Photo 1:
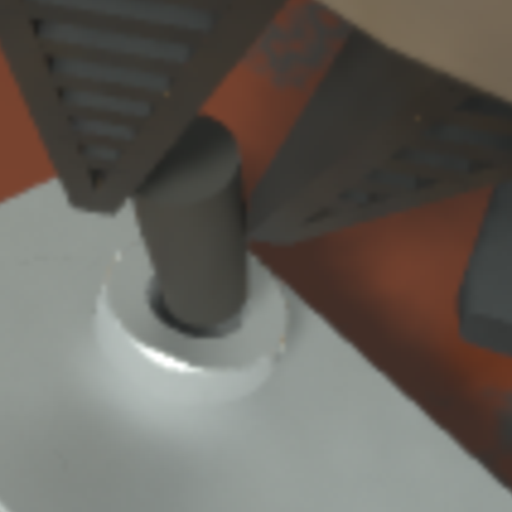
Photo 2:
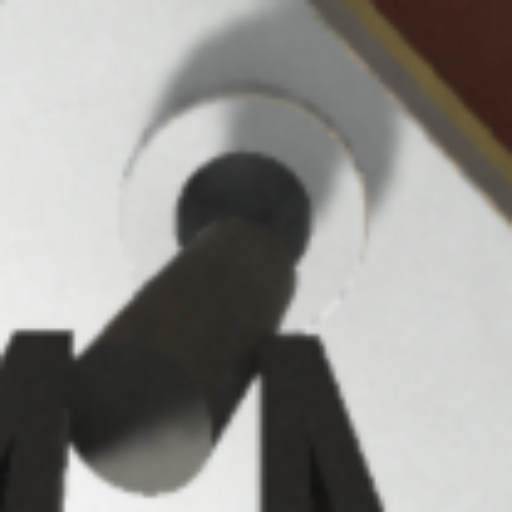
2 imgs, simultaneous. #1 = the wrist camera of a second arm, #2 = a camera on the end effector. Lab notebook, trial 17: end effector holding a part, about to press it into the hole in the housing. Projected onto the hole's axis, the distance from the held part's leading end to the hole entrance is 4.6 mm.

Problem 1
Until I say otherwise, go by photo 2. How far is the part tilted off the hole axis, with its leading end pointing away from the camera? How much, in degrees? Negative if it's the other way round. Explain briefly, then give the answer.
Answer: Leading end at [243, 270]
20 mm back along its center line: [155, 389]
If it were straight, that would be at [245, 350]
The difference has a component of 44.0 px further from the camera
At about 13.44 px/mm, that's 44.0 / 13.44 = 3.3 mm
Its back end leans asin(3.3 / 20) = 9° that way, so its leading end points nearer to the camera
Answer: -9
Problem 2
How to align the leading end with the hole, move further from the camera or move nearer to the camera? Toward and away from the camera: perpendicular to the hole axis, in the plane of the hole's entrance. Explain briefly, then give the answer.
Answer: Photo 2: leading end at [243, 270], hole at [243, 220]
Photo 1: leading end at [206, 291], hole at [197, 300]
Let g be the gap along the axis, d the offset away from photo 2's camera, and s the offset to the right in photo 2
s ≈ -0.1 mm
In photo 2 it looks 4.1 mm out along the axis: 0.26 g + 0.97 d = 4.1
In photo 1 it looks 1.3 mm out along the axis: 0.72 g - 0.67 d + 0.18 s = 1.3
Solving: g = 4.6 mm, d = 3.0 mm
Answer: nearer
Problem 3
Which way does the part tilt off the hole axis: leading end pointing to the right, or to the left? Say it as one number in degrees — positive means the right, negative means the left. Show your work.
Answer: Leading end at [243, 270]
20 mm back along its center line: [155, 389]
If it were straight, that would be at [245, 350]
The difference has a component of 91.6 px to the left
At about 13.46 px/mm, that's 91.6 / 13.46 = 6.8 mm
Its back end leans asin(6.8 / 20) = 20° that way, so its leading end points to the right
Answer: 20
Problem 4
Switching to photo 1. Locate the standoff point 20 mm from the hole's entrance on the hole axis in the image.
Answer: [240, 173]
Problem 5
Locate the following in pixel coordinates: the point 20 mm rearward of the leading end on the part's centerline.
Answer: [185, 183]
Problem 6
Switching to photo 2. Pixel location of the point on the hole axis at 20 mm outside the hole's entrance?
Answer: [245, 290]
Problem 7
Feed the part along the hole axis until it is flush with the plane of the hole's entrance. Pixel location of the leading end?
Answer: [243, 255]
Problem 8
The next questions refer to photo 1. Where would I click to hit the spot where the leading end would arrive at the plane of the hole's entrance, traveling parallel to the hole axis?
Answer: [197, 318]
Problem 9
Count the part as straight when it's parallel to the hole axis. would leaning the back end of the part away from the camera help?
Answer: yes
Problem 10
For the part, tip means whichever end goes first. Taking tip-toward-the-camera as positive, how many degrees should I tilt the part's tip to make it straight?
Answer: 15 degrees
